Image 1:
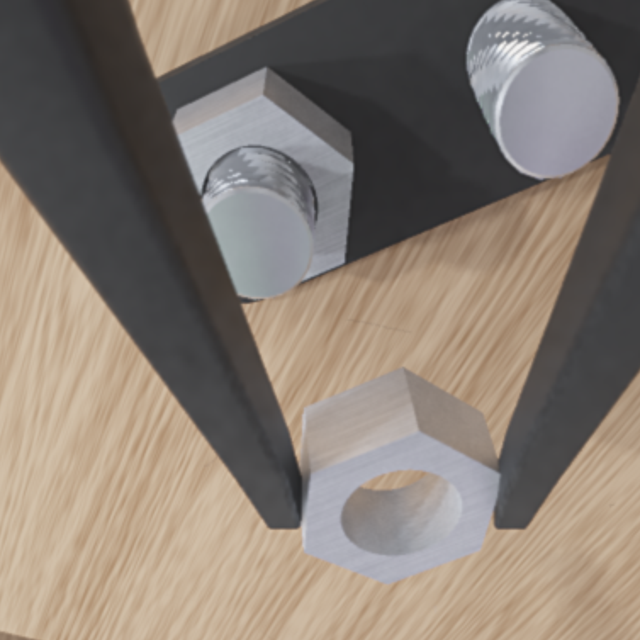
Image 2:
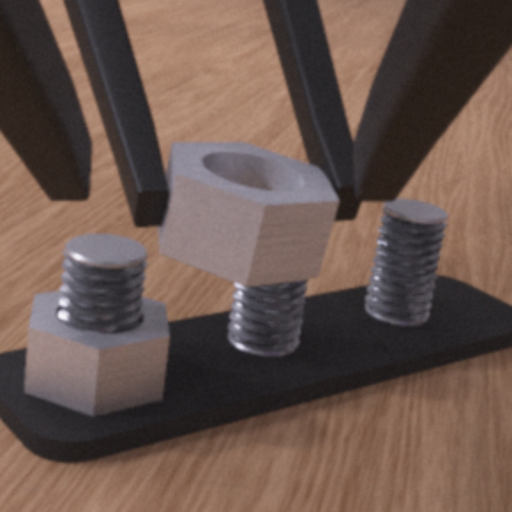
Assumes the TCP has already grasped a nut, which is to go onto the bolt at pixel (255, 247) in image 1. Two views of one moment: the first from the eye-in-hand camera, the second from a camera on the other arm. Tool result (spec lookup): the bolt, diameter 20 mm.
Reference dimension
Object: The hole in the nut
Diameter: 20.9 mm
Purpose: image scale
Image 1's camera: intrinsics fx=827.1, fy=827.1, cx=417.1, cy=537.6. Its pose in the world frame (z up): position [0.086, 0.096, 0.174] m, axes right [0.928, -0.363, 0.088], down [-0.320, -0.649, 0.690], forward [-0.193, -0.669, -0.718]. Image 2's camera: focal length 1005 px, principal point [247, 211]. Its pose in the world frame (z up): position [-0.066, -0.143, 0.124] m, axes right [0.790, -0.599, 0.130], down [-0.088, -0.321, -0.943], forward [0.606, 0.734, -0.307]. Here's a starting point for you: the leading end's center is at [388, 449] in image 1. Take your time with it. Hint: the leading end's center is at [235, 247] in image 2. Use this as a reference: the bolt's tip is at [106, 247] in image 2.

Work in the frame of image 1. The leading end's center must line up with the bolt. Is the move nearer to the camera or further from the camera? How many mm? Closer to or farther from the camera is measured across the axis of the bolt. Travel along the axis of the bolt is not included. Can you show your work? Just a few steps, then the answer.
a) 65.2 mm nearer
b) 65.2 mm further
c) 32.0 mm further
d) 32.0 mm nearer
Image 1: leading end at [388, 449], bolt at [255, 247]
Image 2: leading end at [235, 247], bolt at [106, 247]
Let g be the gap along the axis, d the offset away from image 1's camera, and s the offset to the right in image 1
s ≈ 22.6 mm
In image 1 it looks 30.4 mm out along the axis: 0.42 g + 0.89 d - 0.16 s = 30.4
In image 2 it looks 2.2 mm out along the axis: 0.94 g - 0.35 d + 0.04 s = 2.2
Solving: g = 13.3 mm, d = 32.0 mm
So: d
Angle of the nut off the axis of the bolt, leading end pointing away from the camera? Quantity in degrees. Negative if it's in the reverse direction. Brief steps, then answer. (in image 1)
Leading end at [388, 449]
10 mm back along its center line: [395, 486]
If it were straight, that would be at [392, 484]
The difference has a component of 2.8 px further from the camera
At about 4.37 px/mm, that's 2.8 / 4.37 = 0.6 mm
Its tail end leans asin(0.6 / 10) = 3° that way, so its leading end points nearer to the camera
So: -3
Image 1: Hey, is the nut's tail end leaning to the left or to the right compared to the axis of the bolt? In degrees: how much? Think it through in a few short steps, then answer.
Leading end at [388, 449]
10 mm back along its center line: [395, 486]
If it were straight, that would be at [392, 484]
The difference has a component of 4.2 px to the right
At about 5.68 px/mm, that's 4.2 / 5.68 = 0.7 mm
Its tail end leans asin(0.7 / 10) = 4° that way, so its leading end points to the left
So: 4 deg right
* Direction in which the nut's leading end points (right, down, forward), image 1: [-0.16, -0.73, 0.66]
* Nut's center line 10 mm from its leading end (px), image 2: [245, 202]
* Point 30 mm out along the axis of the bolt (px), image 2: [118, 122]
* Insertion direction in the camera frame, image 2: [-0.13, 0.94, 0.31]
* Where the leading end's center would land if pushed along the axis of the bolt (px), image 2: [227, 307]
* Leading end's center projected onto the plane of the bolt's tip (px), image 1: [384, 407]
